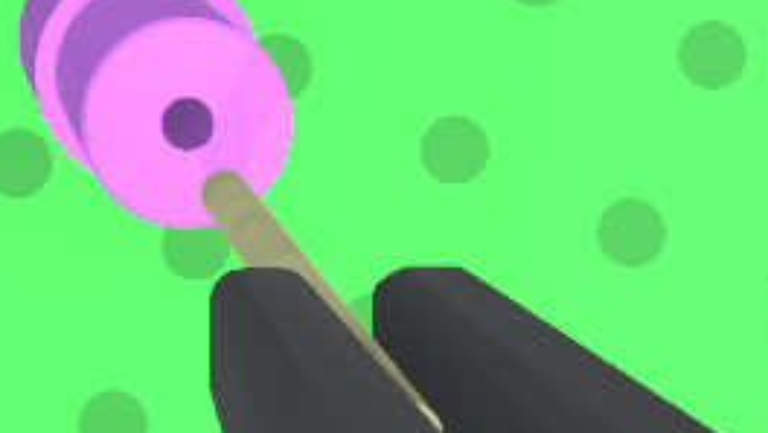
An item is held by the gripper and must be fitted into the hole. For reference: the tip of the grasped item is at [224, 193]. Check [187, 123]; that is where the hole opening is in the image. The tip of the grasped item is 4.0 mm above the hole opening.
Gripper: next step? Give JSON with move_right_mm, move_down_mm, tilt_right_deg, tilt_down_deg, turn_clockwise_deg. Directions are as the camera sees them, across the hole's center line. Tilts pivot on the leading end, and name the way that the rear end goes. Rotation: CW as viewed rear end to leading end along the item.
{"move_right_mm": -2.3, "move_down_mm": -4.8, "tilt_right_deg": 0, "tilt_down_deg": 0, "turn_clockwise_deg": 0}
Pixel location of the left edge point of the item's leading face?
[200, 194]
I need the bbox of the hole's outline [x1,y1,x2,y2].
[160, 97, 214, 150]
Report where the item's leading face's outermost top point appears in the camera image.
[224, 169]
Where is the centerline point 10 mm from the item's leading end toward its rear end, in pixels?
[253, 232]
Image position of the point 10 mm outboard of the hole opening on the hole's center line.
[212, 155]
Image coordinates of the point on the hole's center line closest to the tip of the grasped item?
[196, 135]
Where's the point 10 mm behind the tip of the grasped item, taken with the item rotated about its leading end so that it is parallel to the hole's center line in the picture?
[253, 232]
